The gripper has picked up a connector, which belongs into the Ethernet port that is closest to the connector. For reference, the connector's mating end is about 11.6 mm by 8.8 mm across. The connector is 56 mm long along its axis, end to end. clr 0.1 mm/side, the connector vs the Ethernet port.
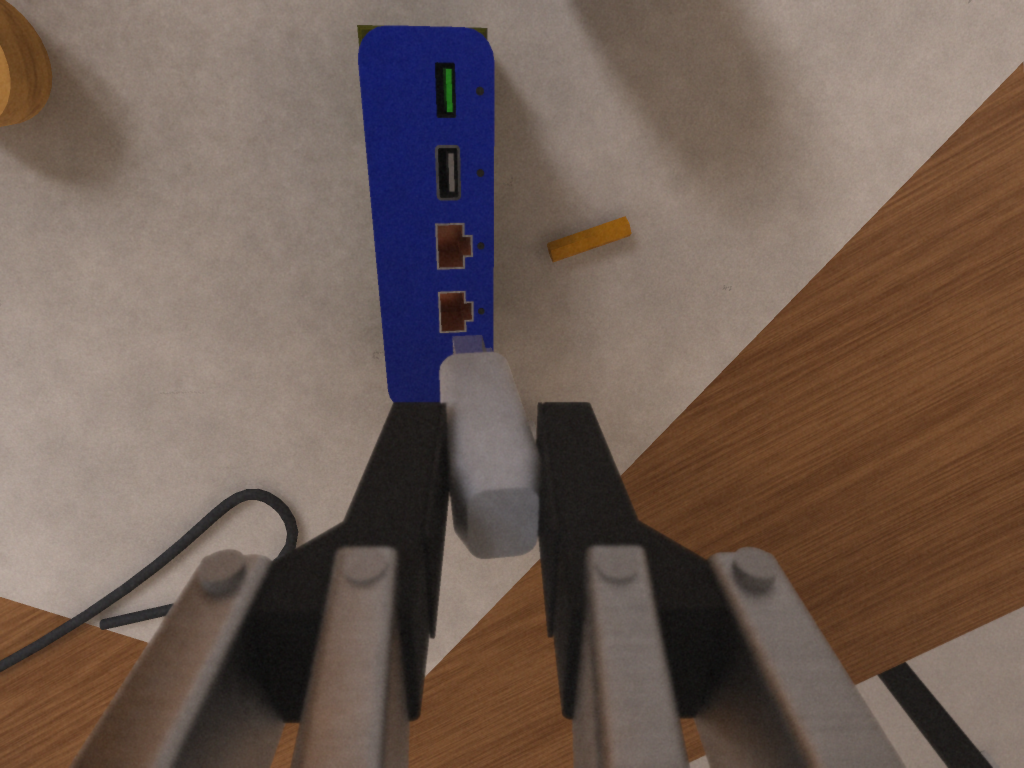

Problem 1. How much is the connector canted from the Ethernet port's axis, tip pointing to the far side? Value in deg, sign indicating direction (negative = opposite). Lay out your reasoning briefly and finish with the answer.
If it were straight, the connector would be seen about 27° from end-on
It's seen about 27° from end-on
Its rear end leans 27 - 27 = 0°
=> 0
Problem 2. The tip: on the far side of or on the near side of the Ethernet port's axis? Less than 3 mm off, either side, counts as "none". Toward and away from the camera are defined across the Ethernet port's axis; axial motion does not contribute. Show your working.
Tip at (467, 358), Ethernet port at (452, 312)
Gap along the axis ≈ 40.5 mm
Pushed straight in, it lands at (454, 296)
Its miss has a component of 15.5 px to the near side
Scale that way ≈ 3.25 px/mm
Offset = 15.5 / 3.25 = 4.8 mm
=> near side
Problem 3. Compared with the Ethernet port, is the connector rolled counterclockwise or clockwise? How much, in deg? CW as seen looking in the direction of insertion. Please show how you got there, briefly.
Across its tip, its midline runs from (448, 359) to (486, 357)
Matched to the Ethernet port, that would run from (448, 359) to (486, 357)
So it's rolled about 0°
=> 0°
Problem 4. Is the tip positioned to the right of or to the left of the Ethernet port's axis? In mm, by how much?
right, 1.4 mm
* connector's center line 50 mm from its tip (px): (497, 498)
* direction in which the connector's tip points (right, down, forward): [-0.15, -0.47, 0.87]
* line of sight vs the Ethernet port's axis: 22°
